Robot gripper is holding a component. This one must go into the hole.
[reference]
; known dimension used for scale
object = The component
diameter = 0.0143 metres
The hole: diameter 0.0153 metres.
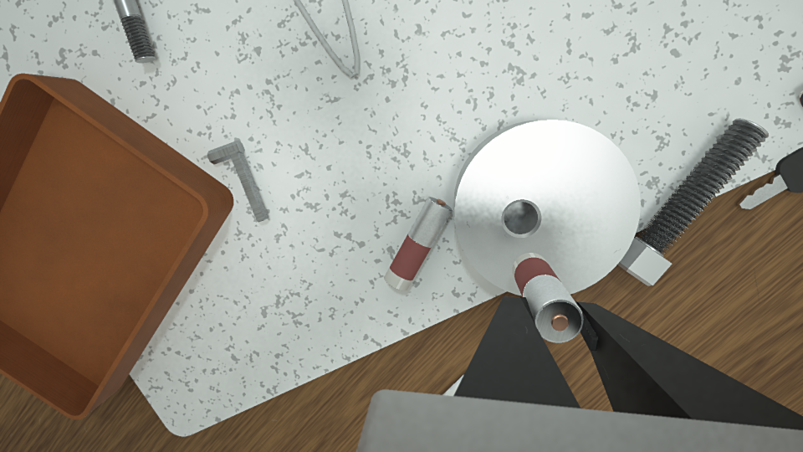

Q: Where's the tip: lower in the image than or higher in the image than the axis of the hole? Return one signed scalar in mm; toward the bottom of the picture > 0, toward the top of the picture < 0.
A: 15
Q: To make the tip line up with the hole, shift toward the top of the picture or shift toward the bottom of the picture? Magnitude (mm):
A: 15 mm up
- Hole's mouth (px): (521, 218)
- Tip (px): (530, 269)
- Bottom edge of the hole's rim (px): (520, 235)
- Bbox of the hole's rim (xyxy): [504, 202, 538, 234]
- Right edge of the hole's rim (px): (538, 219)
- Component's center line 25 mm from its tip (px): (542, 291)
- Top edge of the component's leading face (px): (531, 252)
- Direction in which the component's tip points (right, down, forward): [0.09, -0.23, 0.97]
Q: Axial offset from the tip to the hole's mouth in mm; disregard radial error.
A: Unclear when looking along the axis: probably 11 to 34 mm. A look from the side would help.
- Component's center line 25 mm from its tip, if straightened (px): (542, 291)
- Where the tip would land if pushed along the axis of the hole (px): (519, 249)
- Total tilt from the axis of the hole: 0.0°
